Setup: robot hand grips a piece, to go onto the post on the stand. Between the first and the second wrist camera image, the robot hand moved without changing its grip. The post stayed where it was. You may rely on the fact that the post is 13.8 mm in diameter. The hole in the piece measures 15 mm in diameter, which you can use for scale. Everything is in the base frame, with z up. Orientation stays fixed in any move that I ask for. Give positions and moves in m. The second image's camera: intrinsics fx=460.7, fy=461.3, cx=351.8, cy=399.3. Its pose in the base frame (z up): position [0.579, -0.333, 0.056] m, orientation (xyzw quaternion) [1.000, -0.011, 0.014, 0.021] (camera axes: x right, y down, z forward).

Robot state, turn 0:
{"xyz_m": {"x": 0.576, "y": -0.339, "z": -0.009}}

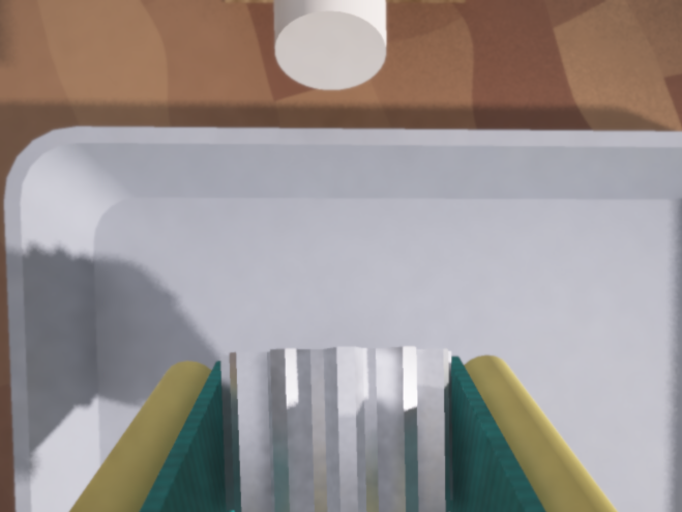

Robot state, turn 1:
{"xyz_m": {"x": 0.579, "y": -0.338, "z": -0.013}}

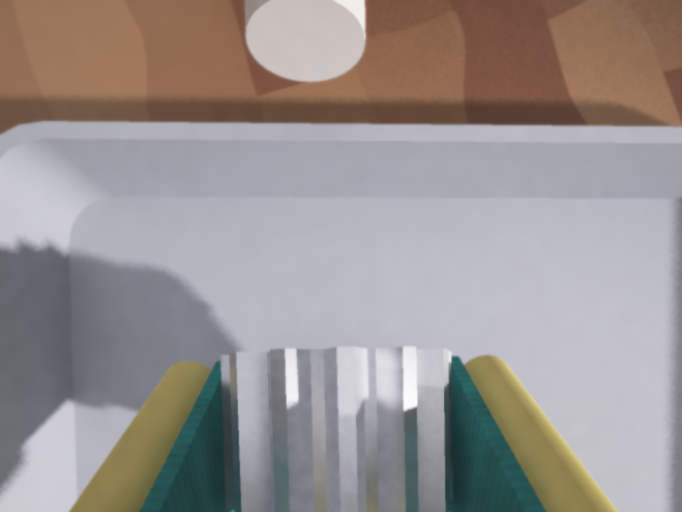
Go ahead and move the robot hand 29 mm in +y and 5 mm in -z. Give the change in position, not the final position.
{"x": 0.000, "y": 0.029, "z": -0.005}
